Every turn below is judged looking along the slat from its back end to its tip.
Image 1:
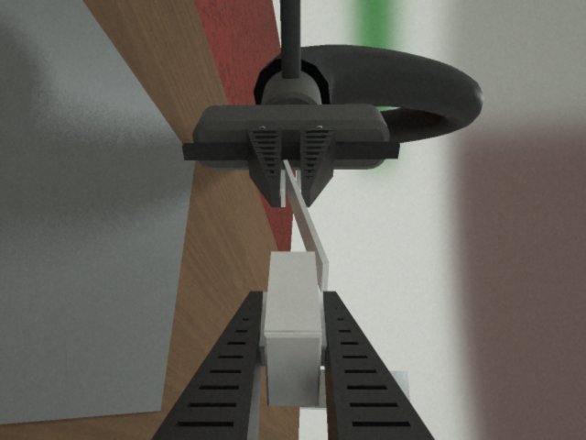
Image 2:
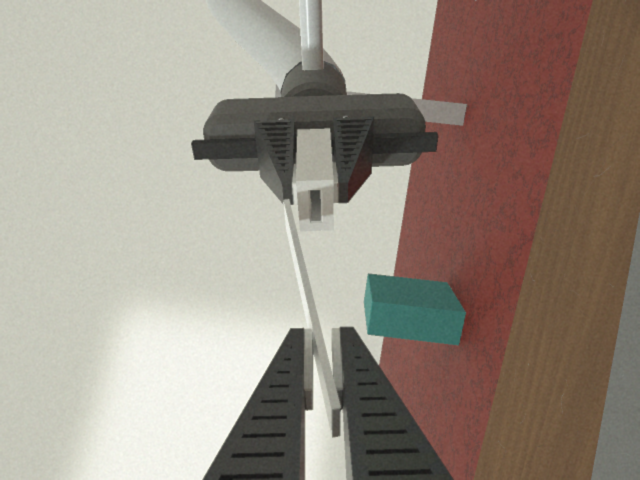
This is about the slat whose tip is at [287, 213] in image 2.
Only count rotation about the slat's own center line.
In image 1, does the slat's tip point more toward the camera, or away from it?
toward
